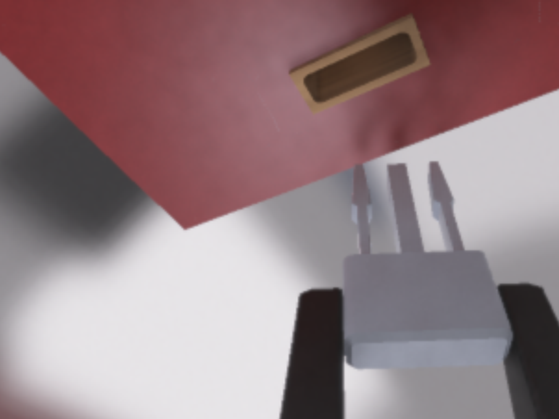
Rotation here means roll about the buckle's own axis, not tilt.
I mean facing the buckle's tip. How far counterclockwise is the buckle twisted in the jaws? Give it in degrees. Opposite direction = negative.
0
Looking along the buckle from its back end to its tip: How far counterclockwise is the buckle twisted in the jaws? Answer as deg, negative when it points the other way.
0
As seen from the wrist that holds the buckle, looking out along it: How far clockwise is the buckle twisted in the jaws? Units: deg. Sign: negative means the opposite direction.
0
